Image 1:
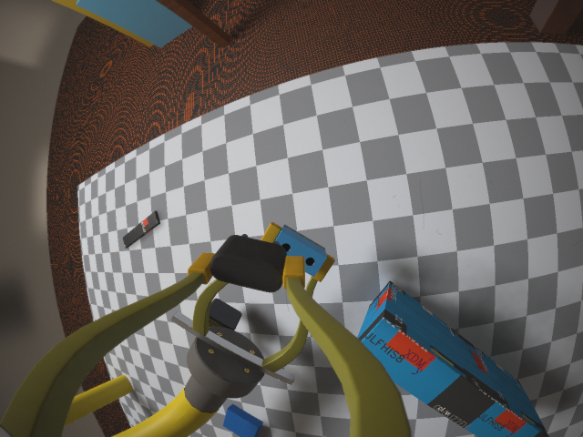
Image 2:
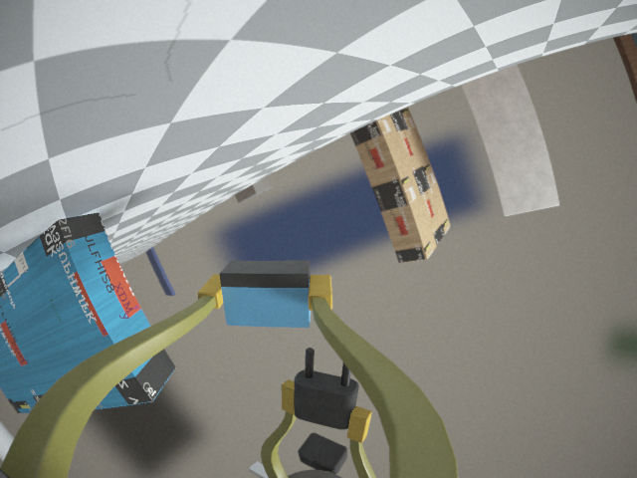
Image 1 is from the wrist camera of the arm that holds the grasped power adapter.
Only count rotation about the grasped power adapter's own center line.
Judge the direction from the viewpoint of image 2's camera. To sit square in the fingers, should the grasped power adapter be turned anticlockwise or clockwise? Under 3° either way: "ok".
Clockwise
